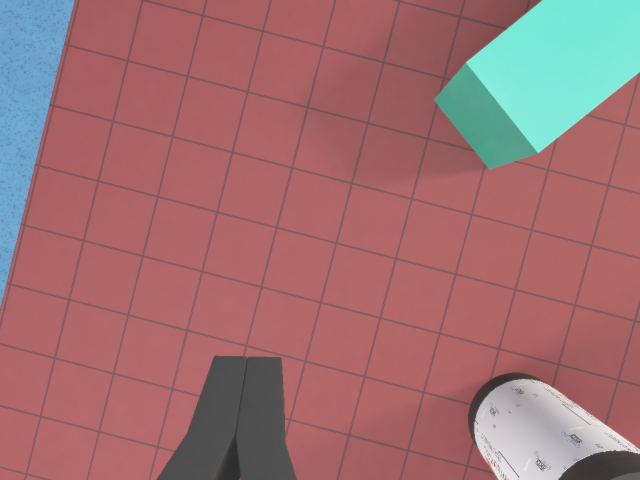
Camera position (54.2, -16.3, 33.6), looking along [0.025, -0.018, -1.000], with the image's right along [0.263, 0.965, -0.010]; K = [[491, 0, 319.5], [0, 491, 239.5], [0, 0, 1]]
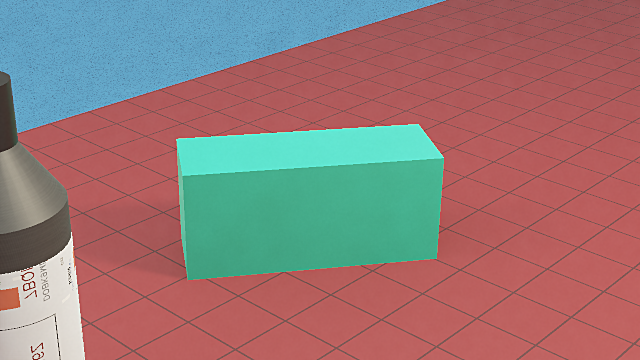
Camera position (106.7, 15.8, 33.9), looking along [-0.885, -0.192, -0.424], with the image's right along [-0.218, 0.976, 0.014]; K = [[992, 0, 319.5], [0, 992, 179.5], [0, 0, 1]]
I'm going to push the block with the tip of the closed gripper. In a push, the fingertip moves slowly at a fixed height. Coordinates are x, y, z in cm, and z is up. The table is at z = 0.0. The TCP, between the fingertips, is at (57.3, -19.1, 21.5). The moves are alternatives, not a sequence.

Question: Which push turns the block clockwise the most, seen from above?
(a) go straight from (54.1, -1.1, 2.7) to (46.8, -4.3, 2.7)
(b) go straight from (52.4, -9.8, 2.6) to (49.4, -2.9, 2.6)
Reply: (a)

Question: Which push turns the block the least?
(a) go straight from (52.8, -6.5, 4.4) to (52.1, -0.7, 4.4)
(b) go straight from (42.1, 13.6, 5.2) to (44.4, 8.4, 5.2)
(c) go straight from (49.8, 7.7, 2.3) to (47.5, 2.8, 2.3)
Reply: (b)
